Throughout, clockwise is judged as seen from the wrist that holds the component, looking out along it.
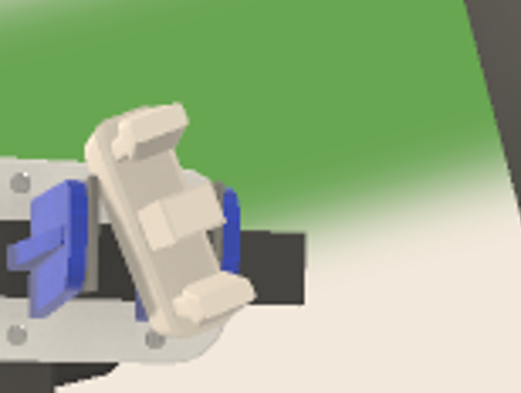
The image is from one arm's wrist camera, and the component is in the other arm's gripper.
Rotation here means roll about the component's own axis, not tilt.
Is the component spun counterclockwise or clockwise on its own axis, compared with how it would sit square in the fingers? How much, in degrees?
23° clockwise
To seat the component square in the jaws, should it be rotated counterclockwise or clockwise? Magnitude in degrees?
23° counterclockwise
